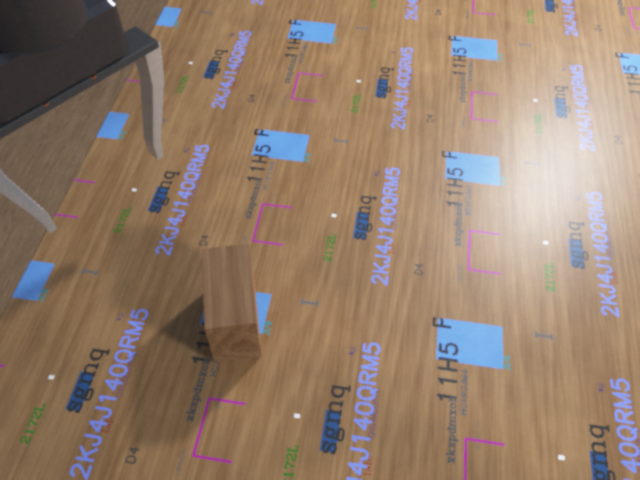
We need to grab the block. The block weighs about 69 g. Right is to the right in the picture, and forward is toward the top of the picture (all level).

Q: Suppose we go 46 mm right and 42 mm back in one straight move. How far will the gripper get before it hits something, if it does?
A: All the way
